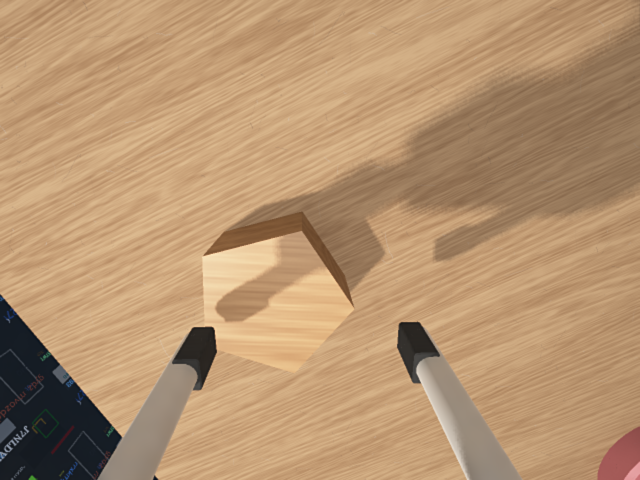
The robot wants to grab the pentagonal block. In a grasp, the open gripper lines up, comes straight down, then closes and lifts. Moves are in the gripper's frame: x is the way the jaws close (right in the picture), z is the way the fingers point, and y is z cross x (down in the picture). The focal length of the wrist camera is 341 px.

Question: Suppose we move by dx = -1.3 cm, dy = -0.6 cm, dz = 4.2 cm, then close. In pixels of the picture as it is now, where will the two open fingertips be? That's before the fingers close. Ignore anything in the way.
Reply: (209, 286) and (354, 283)

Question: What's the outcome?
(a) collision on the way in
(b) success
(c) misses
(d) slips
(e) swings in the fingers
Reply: b
